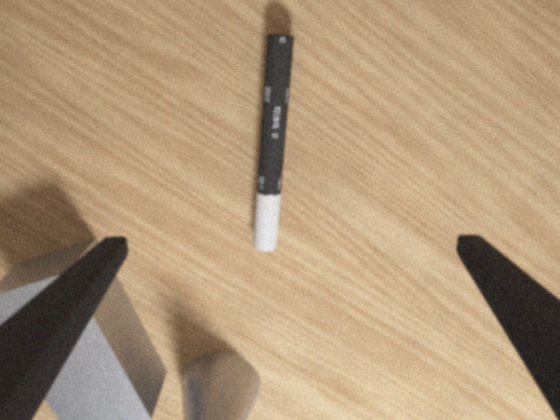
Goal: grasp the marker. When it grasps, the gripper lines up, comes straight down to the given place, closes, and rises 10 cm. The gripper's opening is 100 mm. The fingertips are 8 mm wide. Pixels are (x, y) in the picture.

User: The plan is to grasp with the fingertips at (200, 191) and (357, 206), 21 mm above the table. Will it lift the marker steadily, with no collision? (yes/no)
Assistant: no
